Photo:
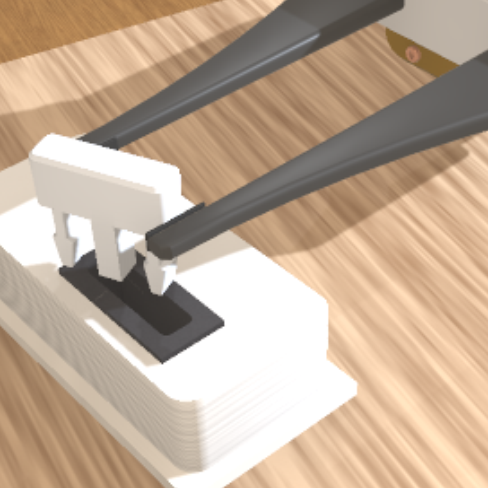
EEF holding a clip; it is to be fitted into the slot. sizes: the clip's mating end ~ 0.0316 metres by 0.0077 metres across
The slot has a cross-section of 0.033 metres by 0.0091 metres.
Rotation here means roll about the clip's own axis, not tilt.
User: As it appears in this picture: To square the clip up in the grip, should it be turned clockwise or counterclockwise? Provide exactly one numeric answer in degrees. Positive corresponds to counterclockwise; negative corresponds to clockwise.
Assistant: -24
